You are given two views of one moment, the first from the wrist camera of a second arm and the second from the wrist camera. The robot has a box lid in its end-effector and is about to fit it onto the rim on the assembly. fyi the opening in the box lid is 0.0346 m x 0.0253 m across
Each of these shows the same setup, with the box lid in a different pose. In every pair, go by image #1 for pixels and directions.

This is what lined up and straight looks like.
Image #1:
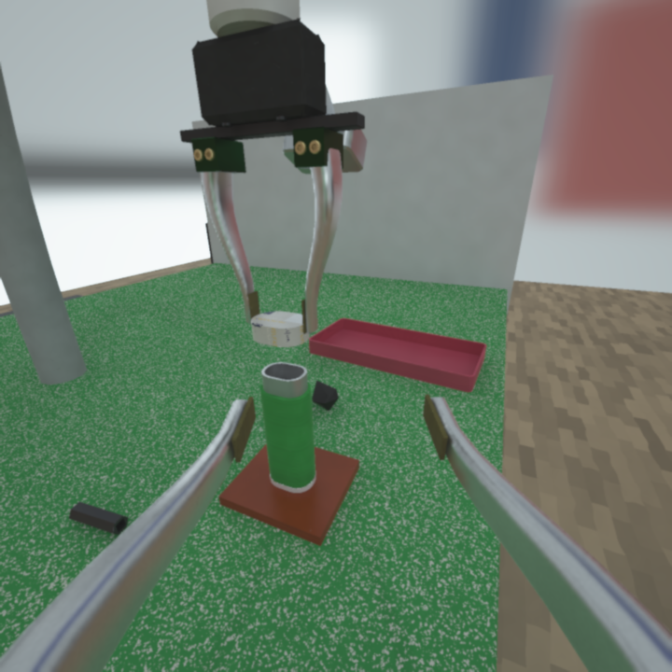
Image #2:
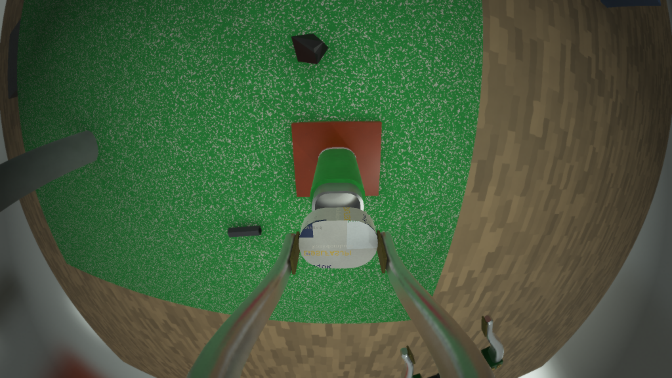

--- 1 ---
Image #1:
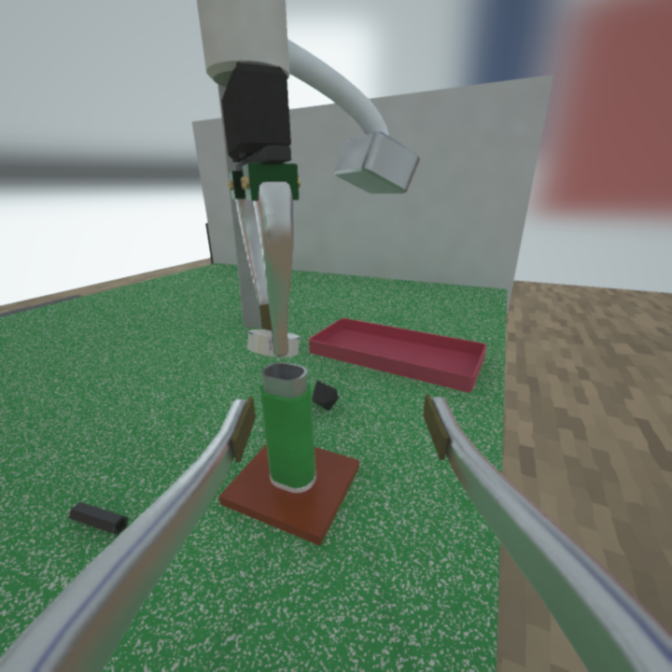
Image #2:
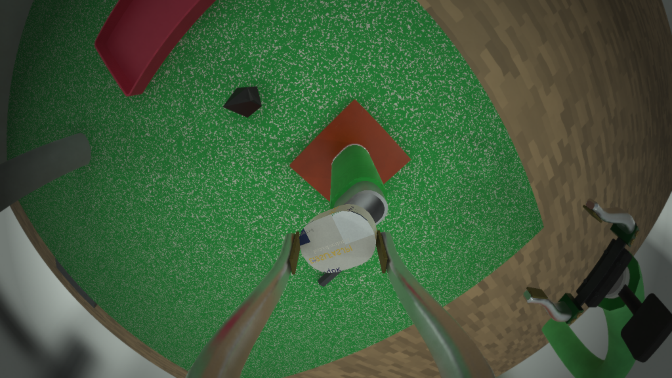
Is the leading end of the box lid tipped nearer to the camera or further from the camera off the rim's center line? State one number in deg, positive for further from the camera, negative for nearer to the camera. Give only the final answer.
-14
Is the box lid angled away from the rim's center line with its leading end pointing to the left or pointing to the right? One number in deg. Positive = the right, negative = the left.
-10
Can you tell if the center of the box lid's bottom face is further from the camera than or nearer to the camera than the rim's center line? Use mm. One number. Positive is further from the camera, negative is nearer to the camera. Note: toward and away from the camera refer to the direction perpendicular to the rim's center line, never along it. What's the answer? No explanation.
10

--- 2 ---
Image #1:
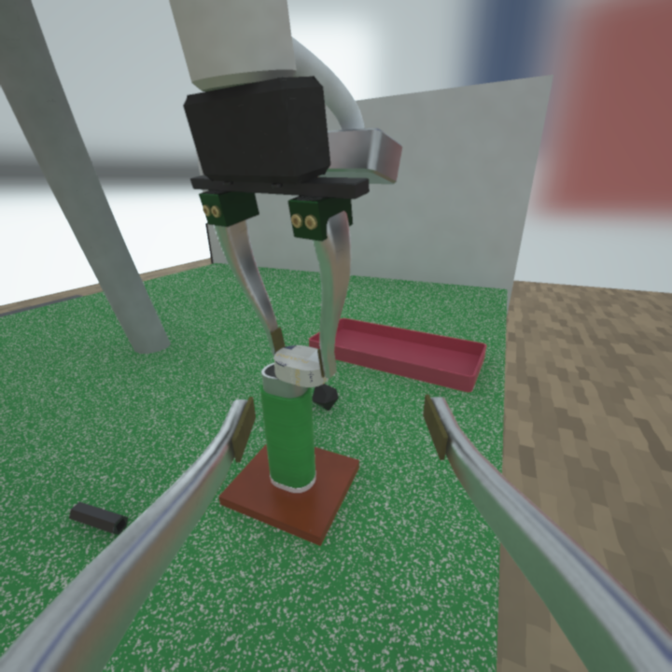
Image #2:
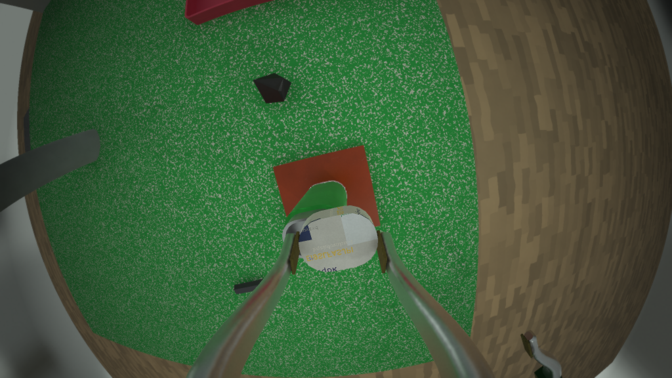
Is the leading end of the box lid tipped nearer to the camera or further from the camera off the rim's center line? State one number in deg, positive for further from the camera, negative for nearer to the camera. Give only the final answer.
4
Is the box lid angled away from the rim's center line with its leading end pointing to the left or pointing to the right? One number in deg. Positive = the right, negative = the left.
-2
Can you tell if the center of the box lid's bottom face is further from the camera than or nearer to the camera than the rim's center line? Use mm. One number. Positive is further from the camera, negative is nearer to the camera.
-8

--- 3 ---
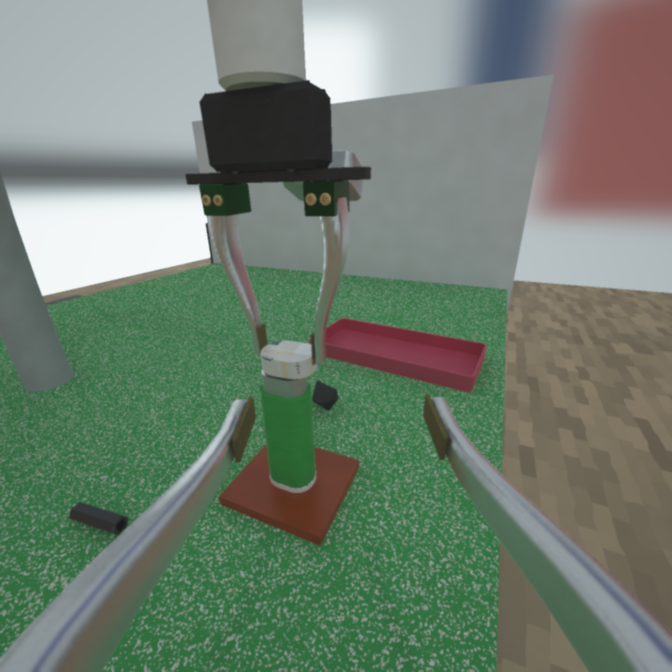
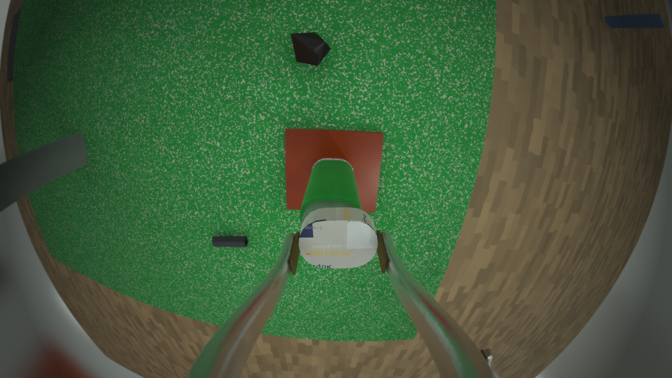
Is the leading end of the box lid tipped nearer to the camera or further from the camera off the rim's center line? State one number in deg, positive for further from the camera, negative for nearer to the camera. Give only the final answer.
2
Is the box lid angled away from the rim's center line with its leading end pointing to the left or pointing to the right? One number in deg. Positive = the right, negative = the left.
1
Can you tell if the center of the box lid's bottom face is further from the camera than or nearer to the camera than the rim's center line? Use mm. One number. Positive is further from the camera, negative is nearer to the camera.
-1

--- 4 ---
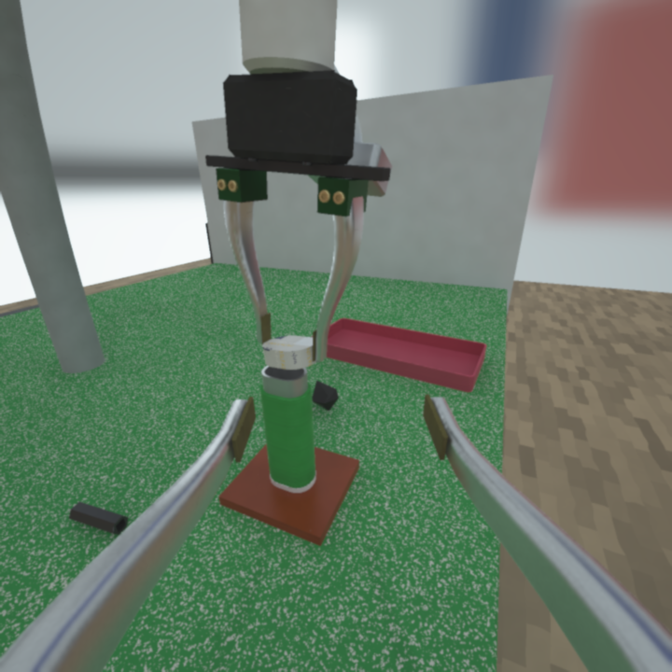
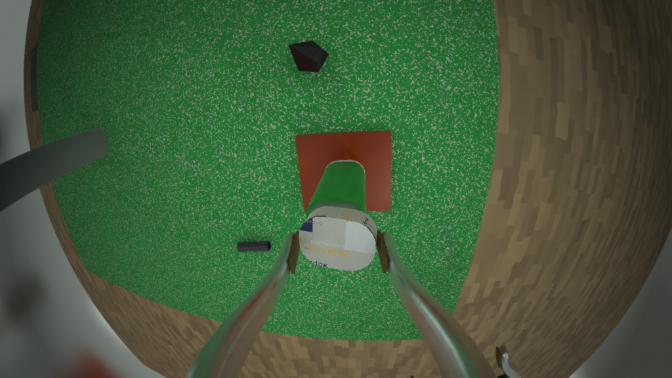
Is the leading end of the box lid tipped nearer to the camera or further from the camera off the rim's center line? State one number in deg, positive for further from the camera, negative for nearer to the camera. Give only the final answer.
-6
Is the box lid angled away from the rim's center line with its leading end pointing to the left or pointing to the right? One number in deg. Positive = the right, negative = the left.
4

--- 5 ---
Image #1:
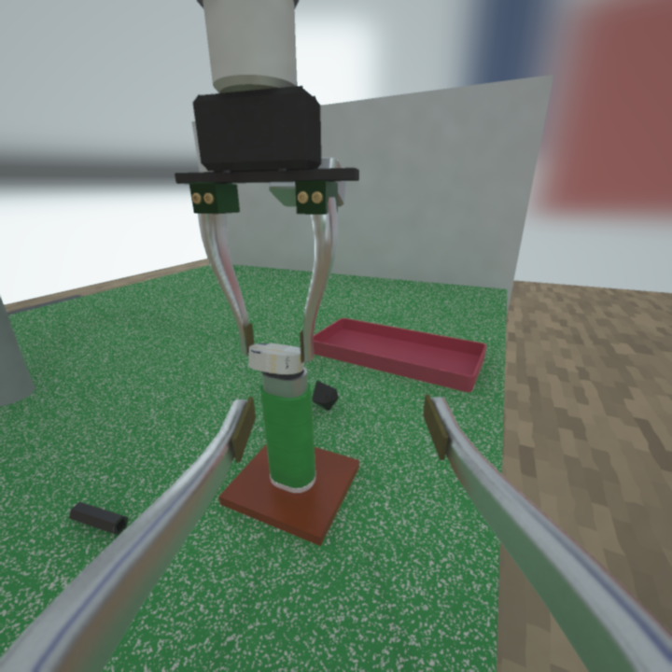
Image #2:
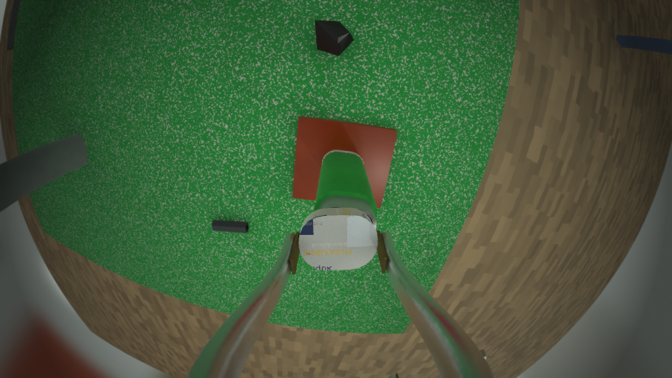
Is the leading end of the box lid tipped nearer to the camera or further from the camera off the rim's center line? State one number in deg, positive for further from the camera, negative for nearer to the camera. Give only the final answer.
-11
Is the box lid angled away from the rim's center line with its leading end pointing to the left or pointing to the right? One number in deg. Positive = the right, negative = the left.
-8
